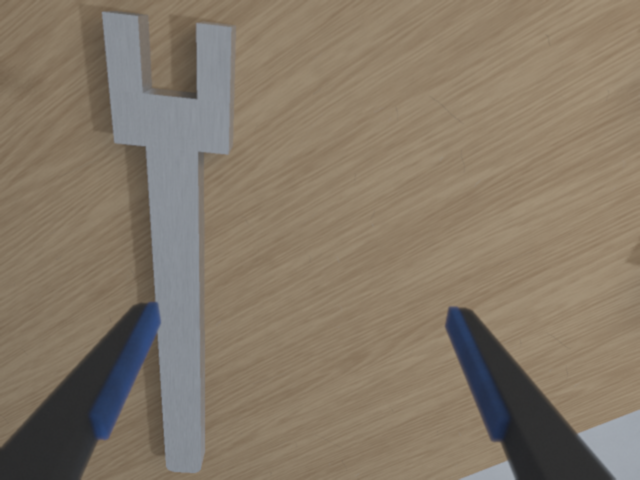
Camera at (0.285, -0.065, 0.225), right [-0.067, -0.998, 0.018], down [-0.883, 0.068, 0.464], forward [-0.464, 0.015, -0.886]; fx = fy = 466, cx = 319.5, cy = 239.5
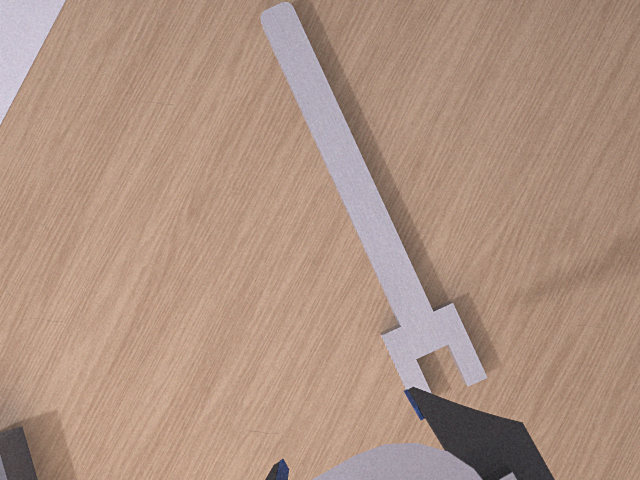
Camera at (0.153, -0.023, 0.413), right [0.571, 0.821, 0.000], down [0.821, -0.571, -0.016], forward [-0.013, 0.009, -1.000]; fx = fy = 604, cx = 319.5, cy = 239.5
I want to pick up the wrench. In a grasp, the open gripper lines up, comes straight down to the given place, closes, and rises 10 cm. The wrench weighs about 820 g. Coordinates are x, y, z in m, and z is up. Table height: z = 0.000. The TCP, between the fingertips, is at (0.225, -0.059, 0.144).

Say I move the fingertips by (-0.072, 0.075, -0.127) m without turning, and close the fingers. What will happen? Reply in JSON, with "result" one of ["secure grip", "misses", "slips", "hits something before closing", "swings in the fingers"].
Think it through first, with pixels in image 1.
Open fingertips: (119, 287) and (235, 289)
Their height above the table: 0.017 m
Way in: clear.
Between the pads: nothing. They close 0.003 m short of it.
Answer: {"result": "misses"}
